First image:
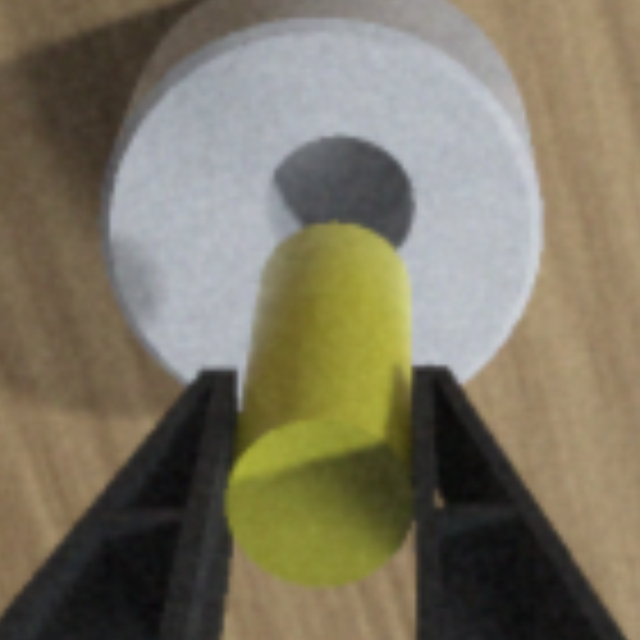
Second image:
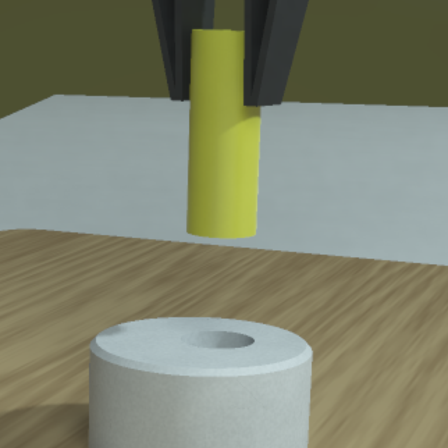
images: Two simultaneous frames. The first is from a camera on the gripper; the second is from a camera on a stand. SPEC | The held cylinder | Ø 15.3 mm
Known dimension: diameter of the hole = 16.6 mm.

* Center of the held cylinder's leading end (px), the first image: (334, 293)
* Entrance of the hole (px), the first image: (340, 206)
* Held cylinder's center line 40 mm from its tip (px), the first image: (321, 486)
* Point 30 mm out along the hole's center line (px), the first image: (332, 317)
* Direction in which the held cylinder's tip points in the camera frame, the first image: [-0.01, -0.31, 0.95]
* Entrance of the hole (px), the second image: (217, 339)
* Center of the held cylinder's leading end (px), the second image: (221, 232)
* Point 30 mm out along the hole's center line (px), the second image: (222, 205)
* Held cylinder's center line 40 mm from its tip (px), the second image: (227, 45)
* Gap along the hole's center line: 24.1 mm
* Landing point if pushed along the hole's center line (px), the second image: (217, 339)
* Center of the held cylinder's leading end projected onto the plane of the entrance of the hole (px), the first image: (340, 207)

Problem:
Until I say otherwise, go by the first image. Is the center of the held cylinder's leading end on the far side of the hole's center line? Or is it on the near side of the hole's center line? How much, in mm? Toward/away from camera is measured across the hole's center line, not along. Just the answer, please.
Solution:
Far side, 0.1 mm

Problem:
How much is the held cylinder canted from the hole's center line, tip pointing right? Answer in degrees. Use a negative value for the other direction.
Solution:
0
